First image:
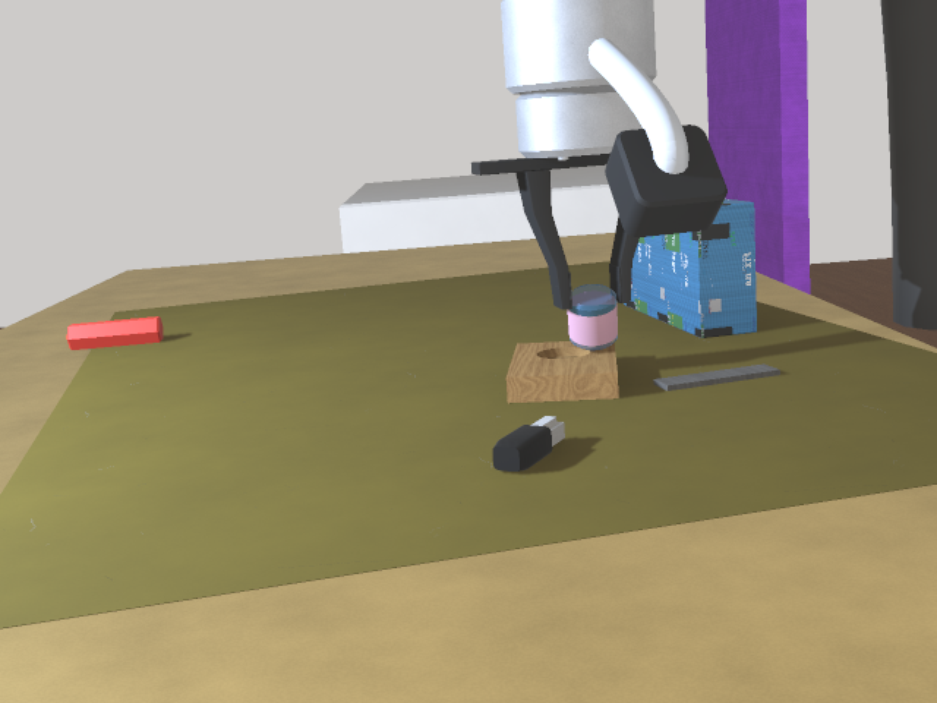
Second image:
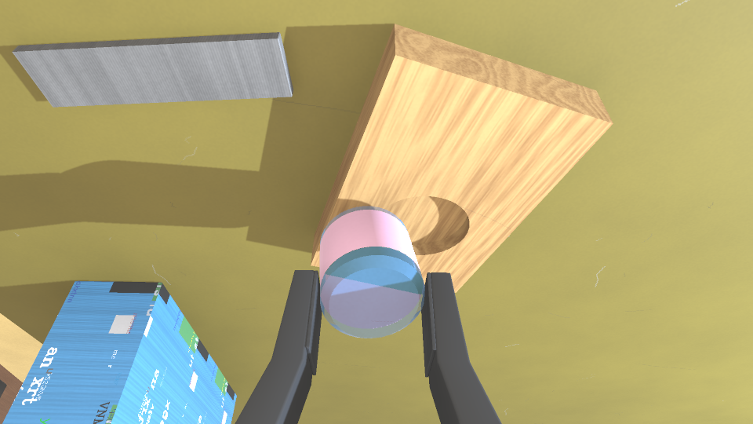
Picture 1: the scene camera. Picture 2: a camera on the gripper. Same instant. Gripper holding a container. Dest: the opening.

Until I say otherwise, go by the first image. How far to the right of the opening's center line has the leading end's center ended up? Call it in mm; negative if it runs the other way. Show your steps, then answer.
Leading end at x=593, y=339, opening at x=563, y=352
Gap along the axis ≈ 5.5 mm
Pushed straight in, it lands at x=594, y=349
Its miss has a component of 31.1 px right
Scale that way ≈ 1.93 px/mm
Offset = 31.1 / 1.93 = 16.1 mm
Final answer: 16.1
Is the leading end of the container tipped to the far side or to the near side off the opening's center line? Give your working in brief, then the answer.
If it were straight, the container would be seen about 79° from end-on
It's seen about 57° from end-on
Its back end leans 79 - 57 = 22° to the near side, so its leading end points to the far side
Final answer: far side
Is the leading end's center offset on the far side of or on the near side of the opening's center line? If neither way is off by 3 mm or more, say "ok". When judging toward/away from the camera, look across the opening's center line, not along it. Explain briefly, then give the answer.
The first image: leading end at x=593, y=339, opening at x=563, y=352
The second image: leading end at x=364, y=241, opening at x=421, y=228
Let g be the gap along the axis, d the offset away from the first image's camera, and s the offset to the right in the first image
s ≈ 16.1 mm
In the first image it looks 6.3 mm out along the axis: 0.98 g + 0.21 d = 6.3
In the second image it looks -16.5 mm across the axis (right is positive): -0.41 d - 0.91 s = -16.5
Solving: g = 5.5 mm, d = 4.5 mm
Final answer: far side
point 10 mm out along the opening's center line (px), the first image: x=562, y=334
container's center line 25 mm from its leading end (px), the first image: x=591, y=298
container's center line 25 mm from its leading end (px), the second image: x=373, y=298
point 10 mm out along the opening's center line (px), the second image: x=423, y=256
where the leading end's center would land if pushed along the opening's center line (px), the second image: x=364, y=226
